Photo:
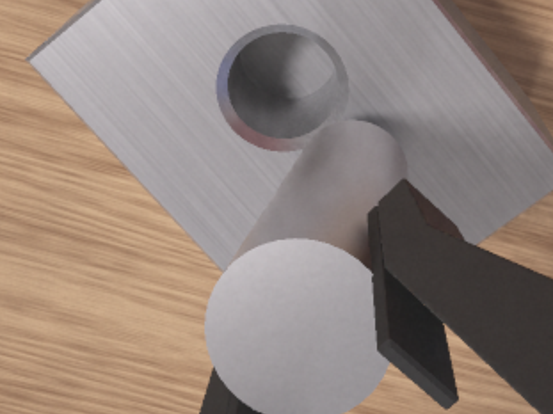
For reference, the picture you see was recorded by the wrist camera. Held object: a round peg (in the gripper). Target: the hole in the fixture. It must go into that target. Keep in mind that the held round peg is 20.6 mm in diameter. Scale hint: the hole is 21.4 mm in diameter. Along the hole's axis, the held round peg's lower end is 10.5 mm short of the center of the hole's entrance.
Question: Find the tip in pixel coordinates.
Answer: [352, 175]
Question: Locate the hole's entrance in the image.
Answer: [282, 89]
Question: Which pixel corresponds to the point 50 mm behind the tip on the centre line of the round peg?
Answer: [327, 248]
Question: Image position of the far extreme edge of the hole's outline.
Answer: [280, 142]
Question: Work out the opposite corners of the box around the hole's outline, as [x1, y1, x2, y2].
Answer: [226, 34, 338, 142]
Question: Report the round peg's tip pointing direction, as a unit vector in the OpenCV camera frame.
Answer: [0.09, -0.15, 0.99]
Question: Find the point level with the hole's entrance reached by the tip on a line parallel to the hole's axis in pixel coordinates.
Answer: [351, 155]
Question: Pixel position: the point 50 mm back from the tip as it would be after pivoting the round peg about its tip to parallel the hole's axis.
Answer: [358, 303]
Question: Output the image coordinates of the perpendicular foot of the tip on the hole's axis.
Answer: [279, 105]
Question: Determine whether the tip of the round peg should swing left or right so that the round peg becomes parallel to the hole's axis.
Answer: left
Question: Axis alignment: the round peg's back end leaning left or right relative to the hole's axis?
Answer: left
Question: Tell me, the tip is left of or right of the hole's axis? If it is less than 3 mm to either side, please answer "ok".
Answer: right
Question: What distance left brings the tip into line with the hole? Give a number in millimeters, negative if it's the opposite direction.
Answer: 14
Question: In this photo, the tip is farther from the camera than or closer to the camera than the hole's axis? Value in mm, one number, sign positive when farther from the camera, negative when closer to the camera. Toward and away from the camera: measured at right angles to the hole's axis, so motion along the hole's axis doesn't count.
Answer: 13
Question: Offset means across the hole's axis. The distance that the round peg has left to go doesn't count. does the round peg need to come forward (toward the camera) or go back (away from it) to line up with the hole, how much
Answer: forward, 13 mm
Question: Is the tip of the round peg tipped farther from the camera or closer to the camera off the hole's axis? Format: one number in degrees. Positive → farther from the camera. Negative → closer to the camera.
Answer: 9.0
